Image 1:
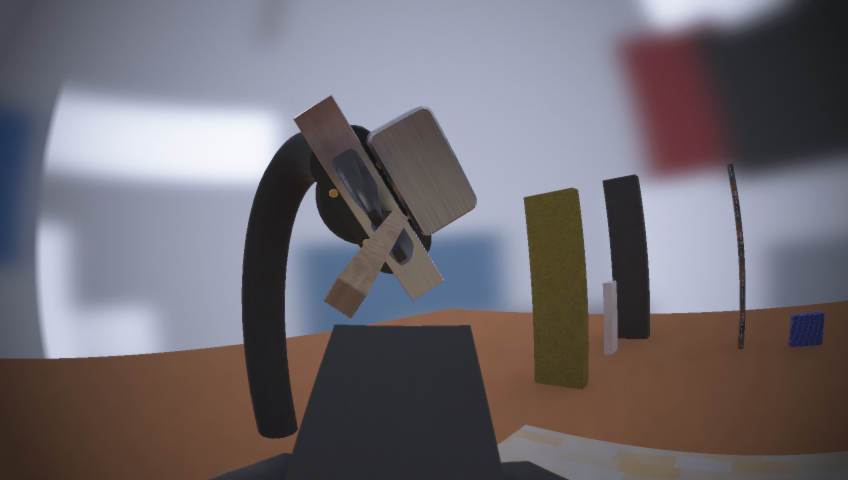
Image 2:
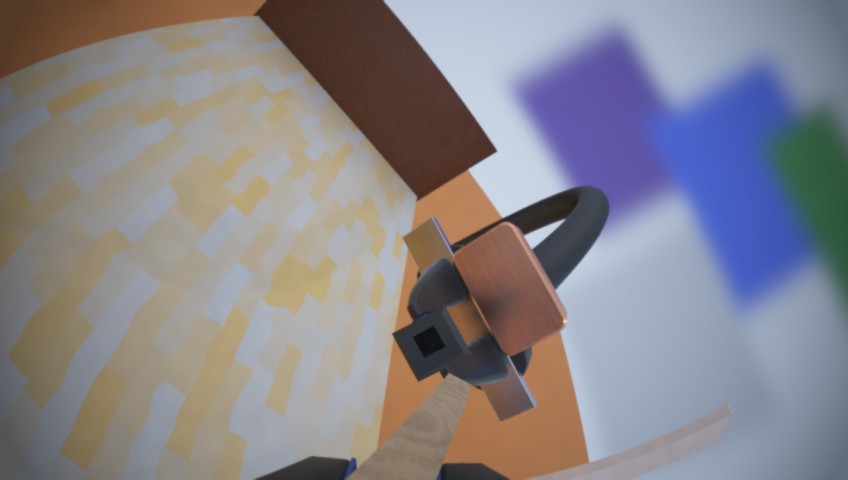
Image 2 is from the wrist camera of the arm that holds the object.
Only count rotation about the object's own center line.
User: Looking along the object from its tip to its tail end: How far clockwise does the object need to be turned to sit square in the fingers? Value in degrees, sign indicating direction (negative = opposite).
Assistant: 28

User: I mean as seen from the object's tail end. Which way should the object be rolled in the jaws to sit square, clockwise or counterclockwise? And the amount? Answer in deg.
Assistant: Counterclockwise, 28°

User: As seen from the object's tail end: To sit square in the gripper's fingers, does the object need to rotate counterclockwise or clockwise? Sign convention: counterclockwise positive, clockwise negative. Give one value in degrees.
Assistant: 28
